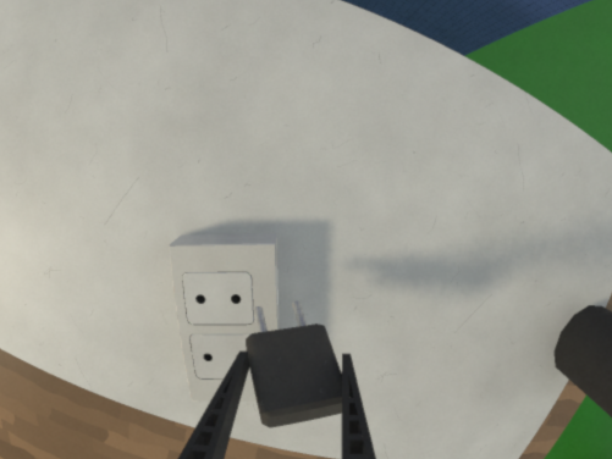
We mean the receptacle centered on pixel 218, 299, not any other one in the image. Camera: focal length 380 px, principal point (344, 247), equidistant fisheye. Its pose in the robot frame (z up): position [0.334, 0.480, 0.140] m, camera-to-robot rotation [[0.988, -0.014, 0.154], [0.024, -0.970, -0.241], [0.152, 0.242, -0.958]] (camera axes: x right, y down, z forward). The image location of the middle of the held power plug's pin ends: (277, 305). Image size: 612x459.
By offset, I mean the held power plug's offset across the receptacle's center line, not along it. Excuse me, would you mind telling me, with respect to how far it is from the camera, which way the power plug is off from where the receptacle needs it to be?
Too near the camera
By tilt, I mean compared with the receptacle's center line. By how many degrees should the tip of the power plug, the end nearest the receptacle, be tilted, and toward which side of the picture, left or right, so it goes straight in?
18° to the right
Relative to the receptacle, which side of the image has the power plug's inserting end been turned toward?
Left
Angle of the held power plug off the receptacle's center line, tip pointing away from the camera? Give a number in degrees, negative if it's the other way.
-25
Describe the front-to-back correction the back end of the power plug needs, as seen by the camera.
Leaning toward the camera
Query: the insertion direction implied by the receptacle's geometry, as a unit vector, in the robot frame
[0.00, 0.00, -1.00]
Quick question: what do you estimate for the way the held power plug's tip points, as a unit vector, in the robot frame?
[-0.19, 0.48, -0.86]
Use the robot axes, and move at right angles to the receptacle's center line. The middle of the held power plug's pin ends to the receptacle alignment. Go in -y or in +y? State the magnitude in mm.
-y, 1.1 mm
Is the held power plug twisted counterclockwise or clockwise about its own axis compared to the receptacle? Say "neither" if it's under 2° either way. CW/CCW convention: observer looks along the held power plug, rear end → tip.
neither
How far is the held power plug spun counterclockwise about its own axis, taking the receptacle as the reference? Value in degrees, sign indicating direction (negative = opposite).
0
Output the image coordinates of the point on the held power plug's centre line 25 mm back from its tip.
(288, 348)
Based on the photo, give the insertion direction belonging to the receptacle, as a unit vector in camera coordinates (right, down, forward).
[-0.15, -0.24, 0.96]
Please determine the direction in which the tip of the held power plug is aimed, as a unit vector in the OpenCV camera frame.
[-0.30, -0.67, 0.68]
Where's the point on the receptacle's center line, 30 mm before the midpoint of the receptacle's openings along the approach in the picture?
(207, 323)
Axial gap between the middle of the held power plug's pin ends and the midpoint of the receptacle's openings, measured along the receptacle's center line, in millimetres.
12.3 mm
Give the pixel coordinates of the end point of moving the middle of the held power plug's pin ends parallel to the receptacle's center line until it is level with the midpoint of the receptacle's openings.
(277, 296)
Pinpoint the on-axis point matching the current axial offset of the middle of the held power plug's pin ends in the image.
(214, 308)
